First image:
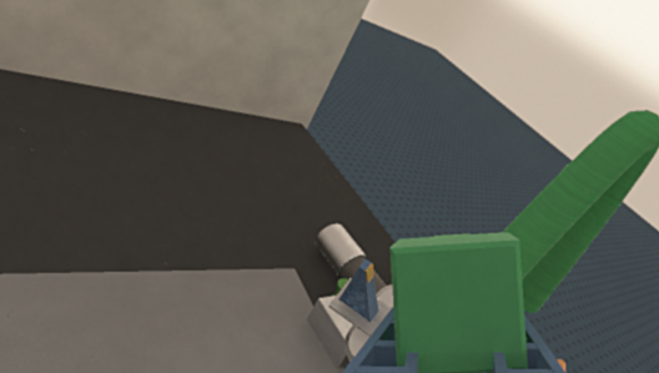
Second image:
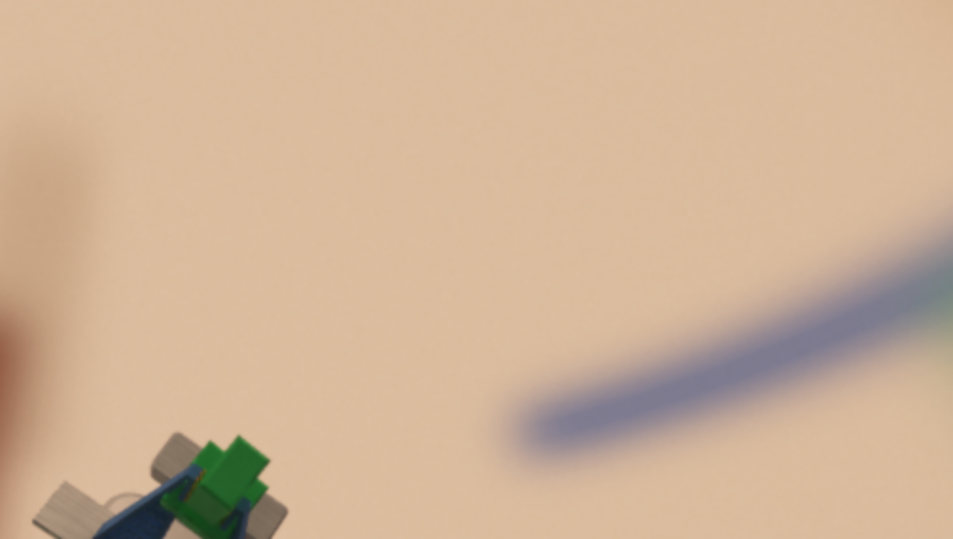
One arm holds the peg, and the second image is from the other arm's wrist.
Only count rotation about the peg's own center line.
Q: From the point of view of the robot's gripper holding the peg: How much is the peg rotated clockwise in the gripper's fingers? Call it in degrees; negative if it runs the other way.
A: -5
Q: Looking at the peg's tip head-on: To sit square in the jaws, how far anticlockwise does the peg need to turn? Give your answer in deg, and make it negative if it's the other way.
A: 5
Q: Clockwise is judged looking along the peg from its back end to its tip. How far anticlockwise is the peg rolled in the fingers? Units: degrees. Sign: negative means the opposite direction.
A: 5
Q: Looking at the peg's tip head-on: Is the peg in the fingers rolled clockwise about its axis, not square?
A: Yes
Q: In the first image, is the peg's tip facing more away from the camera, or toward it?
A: Away
